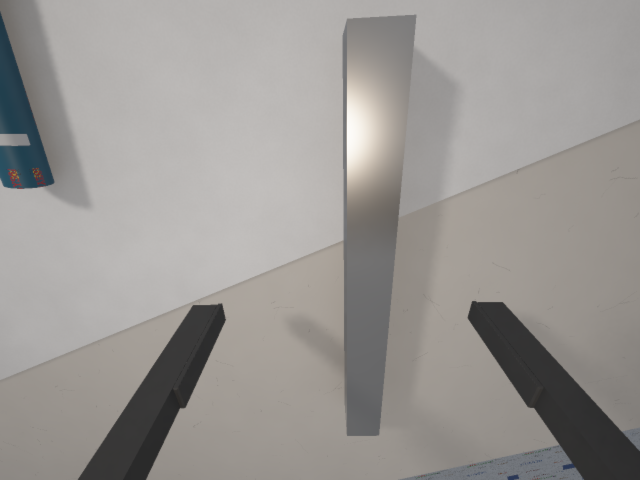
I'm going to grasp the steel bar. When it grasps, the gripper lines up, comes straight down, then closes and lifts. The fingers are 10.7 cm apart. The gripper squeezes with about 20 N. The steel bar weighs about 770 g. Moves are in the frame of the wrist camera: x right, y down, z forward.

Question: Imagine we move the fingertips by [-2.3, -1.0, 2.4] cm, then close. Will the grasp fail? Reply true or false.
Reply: false

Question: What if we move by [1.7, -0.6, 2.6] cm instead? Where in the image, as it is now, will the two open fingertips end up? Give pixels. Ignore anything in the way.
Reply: [273, 288] and [474, 286]

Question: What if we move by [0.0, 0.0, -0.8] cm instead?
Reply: [217, 316] and [479, 314]

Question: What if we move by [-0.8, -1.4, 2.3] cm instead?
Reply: [224, 272] and [429, 269]

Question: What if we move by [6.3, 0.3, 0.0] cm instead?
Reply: [367, 318] and [614, 316]

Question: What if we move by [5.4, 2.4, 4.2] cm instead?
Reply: [339, 332] and [521, 331]

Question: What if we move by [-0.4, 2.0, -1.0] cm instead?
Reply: [206, 368] and [473, 367]

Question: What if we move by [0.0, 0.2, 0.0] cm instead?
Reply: [224, 315] and [469, 313]
